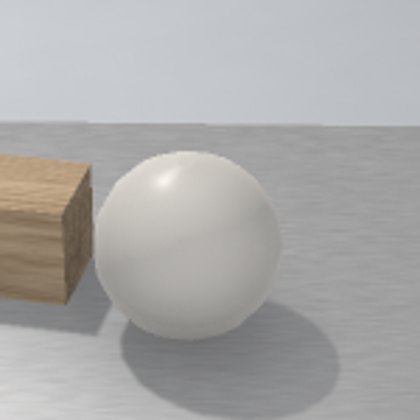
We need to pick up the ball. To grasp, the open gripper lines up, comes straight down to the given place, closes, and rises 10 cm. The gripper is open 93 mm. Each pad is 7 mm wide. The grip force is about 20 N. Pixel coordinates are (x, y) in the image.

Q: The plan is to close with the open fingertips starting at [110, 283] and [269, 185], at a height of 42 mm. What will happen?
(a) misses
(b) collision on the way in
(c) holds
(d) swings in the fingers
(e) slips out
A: c
